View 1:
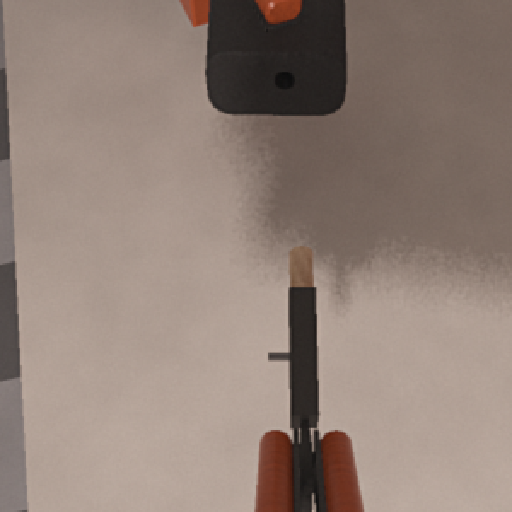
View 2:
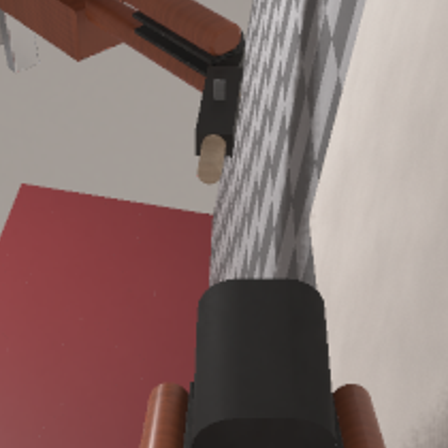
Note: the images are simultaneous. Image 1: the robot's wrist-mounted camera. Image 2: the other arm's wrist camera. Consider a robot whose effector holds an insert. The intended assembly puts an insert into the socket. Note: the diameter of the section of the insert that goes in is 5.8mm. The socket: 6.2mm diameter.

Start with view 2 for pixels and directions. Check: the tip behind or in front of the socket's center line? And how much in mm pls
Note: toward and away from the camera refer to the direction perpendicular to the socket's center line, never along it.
behind, 4.5 mm
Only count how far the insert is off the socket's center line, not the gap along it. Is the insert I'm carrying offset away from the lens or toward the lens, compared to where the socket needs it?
It's offset away from the lens.
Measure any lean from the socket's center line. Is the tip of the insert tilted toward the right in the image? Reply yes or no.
no
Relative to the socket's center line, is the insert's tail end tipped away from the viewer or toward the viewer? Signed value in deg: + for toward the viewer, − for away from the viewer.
-1
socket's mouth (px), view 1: (284, 80)
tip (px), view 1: (301, 252)
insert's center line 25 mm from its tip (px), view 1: (303, 344)
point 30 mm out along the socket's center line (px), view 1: (284, 161)
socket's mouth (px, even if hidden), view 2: (246, 368)
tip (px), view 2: (209, 174)
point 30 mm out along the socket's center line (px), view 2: (245, 262)
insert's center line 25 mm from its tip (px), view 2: (218, 116)
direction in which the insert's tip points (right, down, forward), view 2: [-0.09, 0.76, -0.64]
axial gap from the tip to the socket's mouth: 66.6 mm
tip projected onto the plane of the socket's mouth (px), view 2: (201, 383)
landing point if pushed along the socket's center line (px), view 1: (300, 55)
